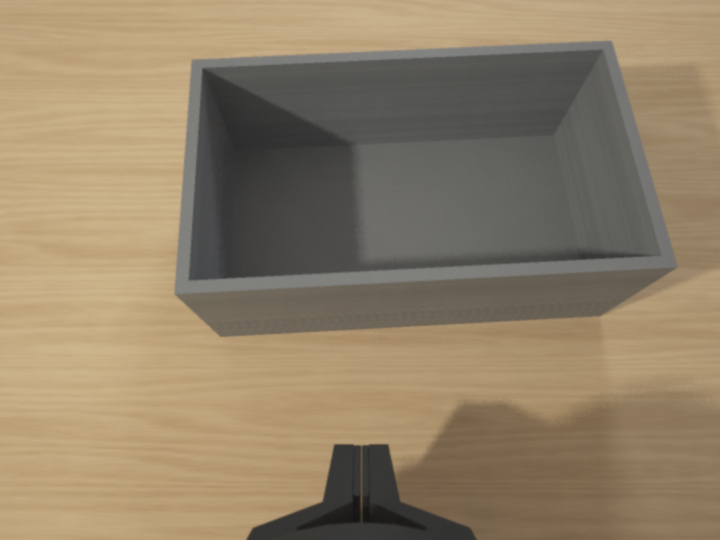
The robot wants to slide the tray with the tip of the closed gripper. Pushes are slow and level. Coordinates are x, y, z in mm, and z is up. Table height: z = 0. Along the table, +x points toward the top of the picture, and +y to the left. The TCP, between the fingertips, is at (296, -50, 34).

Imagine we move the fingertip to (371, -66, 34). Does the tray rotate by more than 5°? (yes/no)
no

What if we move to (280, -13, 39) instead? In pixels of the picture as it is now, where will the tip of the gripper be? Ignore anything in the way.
(228, 532)

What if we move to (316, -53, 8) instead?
(368, 411)

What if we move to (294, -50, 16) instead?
(361, 478)
